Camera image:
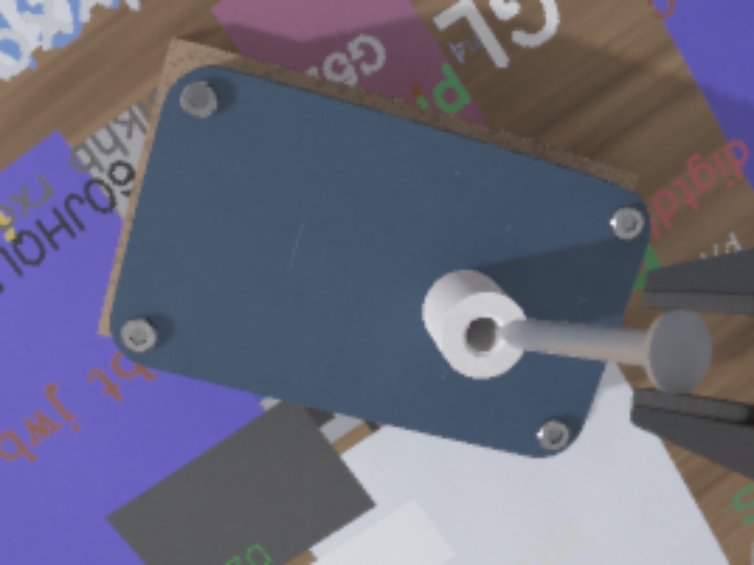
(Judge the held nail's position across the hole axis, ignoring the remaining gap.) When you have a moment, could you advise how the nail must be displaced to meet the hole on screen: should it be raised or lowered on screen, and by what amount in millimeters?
Lowered, 2 mm
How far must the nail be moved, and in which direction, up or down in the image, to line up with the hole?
2 mm down
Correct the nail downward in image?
Yes
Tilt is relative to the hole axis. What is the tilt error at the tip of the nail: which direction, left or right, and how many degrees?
Left, 17°
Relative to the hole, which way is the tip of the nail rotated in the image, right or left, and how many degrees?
Left, 17 degrees
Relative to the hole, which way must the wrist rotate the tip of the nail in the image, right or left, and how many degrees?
Right, 17 degrees
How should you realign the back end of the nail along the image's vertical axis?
Tilt it down
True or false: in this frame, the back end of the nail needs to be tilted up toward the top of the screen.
False
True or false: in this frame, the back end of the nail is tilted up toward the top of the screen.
True
